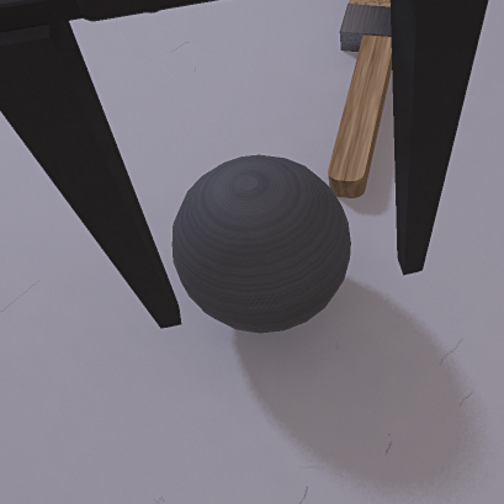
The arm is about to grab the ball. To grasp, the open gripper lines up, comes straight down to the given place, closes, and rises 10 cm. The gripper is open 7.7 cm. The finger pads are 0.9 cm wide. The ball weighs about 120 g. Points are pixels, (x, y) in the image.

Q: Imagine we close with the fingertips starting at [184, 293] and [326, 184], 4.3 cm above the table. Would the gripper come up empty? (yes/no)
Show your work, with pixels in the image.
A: Way in: clear.
The fingers overlap it by 3.0 cm from their tips.
Width at the pads: 7.0 cm
Once gripped, the pads press on it about 10° from head-on.
Weight: about 120 g
Center of mass: [262, 244], 0.1 cm horizontally from the middle of where it's gripped
The pads can hold that.
Answer: no
